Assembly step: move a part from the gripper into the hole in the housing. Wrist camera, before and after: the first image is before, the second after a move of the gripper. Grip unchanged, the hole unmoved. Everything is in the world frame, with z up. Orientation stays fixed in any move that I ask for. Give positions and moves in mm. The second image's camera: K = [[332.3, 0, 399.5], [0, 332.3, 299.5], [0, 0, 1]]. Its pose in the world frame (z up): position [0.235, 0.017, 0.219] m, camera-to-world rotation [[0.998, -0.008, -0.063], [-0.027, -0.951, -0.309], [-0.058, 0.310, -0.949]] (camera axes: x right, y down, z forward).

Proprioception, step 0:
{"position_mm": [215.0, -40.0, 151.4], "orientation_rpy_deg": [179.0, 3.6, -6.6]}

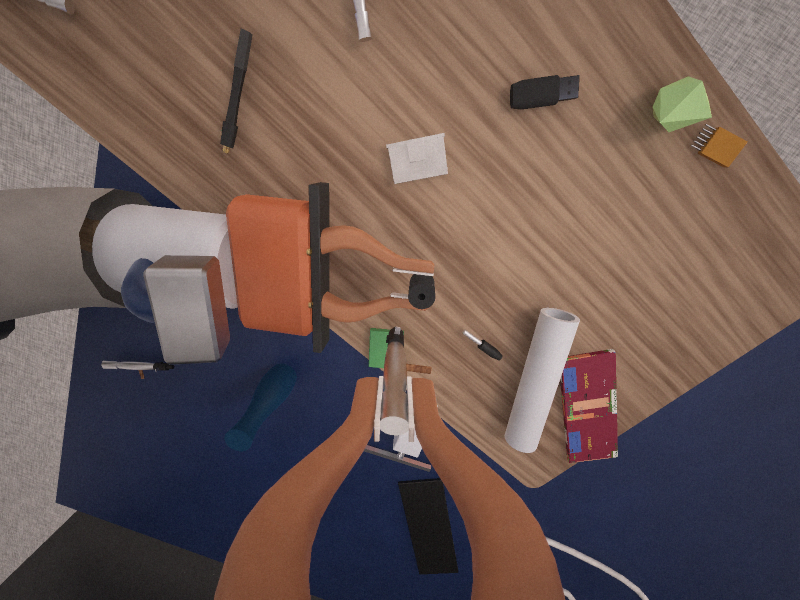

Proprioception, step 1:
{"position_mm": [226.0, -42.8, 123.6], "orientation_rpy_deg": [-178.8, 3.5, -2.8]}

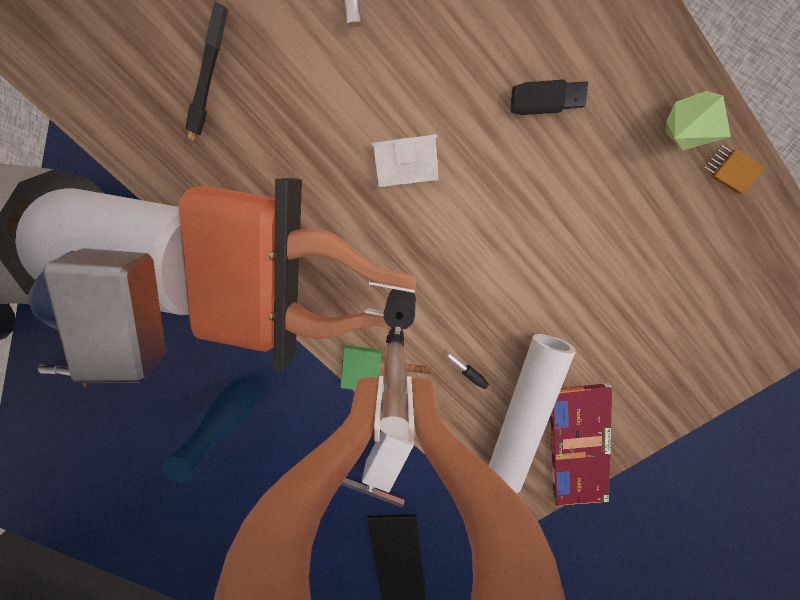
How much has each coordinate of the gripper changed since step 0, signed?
[11.0, -2.8, -27.8]

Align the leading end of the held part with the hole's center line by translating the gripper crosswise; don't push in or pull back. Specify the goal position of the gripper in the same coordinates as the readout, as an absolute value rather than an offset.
[225.9, -44.1, 123.5]
